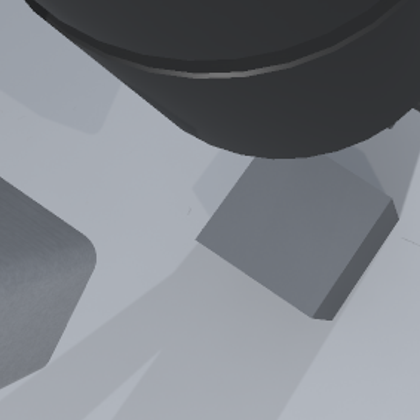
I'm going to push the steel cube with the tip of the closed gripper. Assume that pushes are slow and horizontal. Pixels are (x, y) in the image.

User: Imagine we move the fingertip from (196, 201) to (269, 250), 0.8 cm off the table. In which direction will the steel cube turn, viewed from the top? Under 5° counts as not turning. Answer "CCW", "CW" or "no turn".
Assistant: CCW
